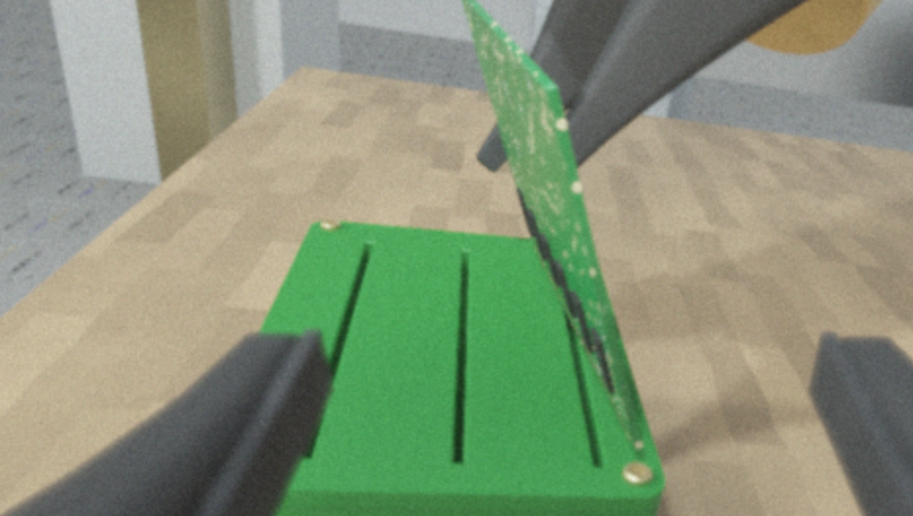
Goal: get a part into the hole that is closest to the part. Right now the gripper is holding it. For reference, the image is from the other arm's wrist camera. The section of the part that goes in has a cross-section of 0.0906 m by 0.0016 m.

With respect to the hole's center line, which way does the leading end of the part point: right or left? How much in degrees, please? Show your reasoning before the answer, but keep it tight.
Leading end at [576, 325]
50 mm back along its center line: [520, 120]
If it were straight, that would be at [611, 111]
The difference has a component of 86.8 px left
At about 5.07 px/mm, that's 86.8 / 5.07 = 17.1 mm
Its back end leans asin(17.1 / 50) = 20° that way, so its leading end points right
Answer: 20 degrees right

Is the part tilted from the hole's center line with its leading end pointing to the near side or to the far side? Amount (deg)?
7 degrees to the far side

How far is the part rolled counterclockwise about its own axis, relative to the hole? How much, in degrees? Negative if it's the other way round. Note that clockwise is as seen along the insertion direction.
9

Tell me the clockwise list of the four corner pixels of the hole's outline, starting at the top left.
[554, 260], [561, 261], [604, 460], [593, 459]

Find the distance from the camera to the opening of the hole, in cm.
17.9 cm

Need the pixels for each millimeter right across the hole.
4.2

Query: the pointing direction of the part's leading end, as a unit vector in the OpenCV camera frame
[0.19, 0.79, 0.58]

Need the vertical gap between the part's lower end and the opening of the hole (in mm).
3.9

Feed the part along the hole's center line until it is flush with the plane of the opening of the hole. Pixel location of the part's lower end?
[574, 340]
